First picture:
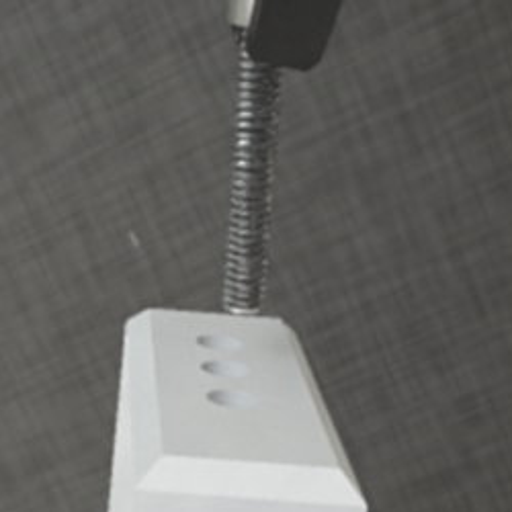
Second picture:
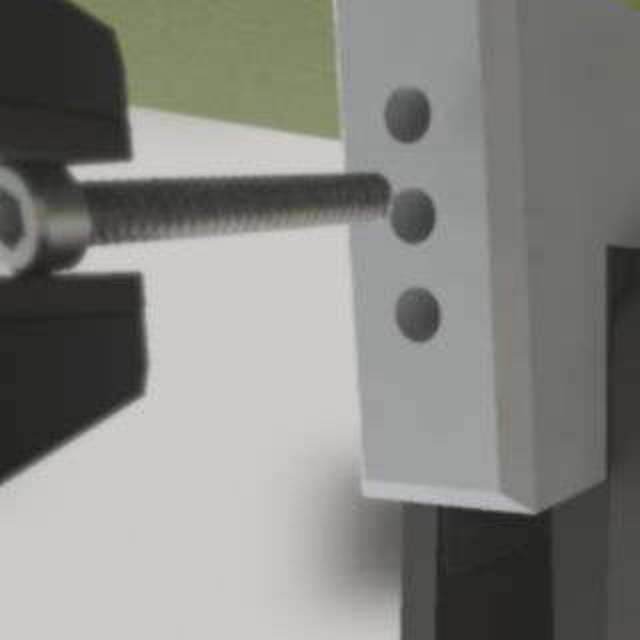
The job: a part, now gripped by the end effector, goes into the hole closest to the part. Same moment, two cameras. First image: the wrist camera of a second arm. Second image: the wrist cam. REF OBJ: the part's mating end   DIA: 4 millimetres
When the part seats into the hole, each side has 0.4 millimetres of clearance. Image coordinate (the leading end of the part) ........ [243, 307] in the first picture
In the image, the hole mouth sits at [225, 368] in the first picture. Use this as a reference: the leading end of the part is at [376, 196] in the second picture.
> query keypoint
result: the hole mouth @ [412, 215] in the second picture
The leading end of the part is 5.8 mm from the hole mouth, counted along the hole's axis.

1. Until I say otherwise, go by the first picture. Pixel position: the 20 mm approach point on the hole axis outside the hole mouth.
[253, 154]
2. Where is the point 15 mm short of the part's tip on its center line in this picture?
[255, 146]
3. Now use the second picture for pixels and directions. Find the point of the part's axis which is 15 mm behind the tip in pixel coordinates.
[214, 206]
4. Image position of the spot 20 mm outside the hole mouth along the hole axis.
[222, 209]
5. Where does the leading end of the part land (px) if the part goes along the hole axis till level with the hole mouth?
[422, 199]
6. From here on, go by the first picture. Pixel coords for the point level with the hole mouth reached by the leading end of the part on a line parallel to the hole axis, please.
[235, 365]
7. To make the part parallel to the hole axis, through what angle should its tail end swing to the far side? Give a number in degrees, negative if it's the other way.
5
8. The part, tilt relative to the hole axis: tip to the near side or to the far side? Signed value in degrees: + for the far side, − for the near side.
5
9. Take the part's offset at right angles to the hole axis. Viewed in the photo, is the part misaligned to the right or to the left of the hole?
Right
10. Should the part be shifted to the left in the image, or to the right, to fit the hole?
It should be shifted to the left.
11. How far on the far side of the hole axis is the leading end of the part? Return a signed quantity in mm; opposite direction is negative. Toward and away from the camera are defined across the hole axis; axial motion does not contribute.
1.4
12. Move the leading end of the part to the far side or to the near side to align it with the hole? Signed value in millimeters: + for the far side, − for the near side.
-1.4
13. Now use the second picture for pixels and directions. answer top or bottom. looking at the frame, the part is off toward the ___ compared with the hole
top
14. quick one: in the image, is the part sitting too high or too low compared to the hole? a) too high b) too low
a
